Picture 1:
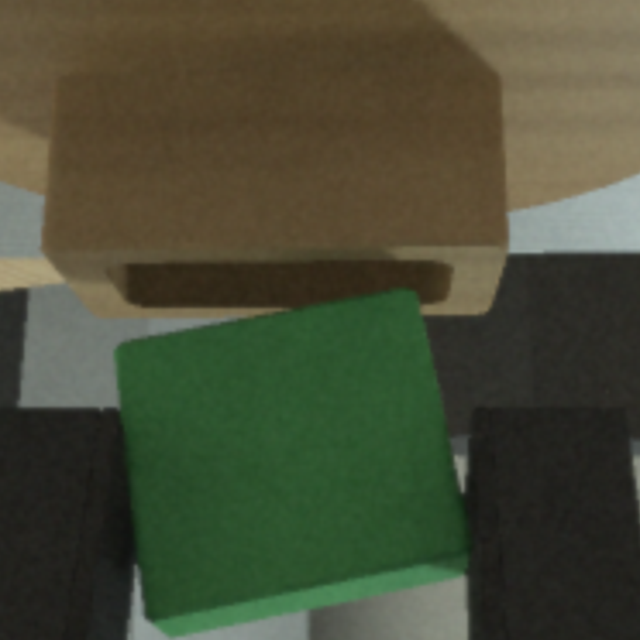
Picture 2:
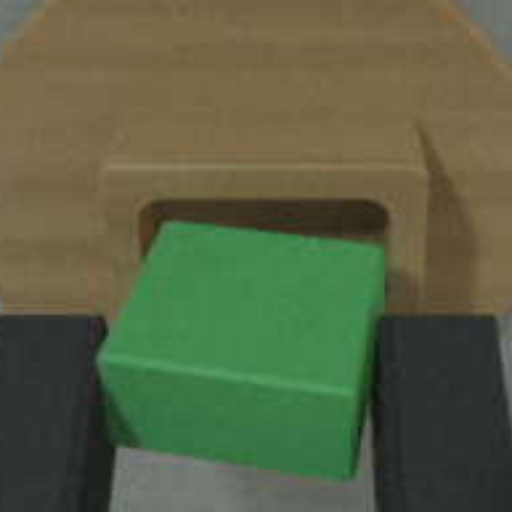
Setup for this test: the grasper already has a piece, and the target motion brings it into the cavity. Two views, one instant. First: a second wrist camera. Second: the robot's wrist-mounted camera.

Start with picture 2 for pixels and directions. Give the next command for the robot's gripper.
Swing the piece's tail end 10° right and 6° to the near side, pivoting on its leading end. Then guide it straight in.

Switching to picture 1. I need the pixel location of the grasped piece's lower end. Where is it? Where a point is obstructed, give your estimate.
x=270, y=334

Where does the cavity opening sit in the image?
x=283, y=285

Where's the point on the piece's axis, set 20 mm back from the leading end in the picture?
x=308, y=561

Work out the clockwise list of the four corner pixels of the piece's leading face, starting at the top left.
x=117, y=342, x=410, y=285, x=408, y=327, x=138, y=379

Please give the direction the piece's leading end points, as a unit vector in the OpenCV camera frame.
[-0.19, -0.87, 0.46]

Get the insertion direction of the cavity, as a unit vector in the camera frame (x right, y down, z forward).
[-0.01, -0.92, 0.39]

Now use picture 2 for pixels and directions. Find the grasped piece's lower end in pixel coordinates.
x=273, y=273

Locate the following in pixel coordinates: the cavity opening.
x=265, y=258

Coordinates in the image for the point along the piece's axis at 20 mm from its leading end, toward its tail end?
x=231, y=399

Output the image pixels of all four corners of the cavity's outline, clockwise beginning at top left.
x=136, y=198, x=391, y=198, x=387, y=314, x=145, y=314

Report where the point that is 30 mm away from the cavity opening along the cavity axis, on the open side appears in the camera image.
x=252, y=435

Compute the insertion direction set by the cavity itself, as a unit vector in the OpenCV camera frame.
[0.01, -0.40, 0.92]

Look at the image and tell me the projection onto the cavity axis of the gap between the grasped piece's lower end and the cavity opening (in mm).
4.3 mm

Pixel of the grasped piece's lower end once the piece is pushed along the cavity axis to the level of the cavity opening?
x=274, y=253

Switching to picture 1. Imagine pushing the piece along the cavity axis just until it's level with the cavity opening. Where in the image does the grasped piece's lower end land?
x=270, y=287
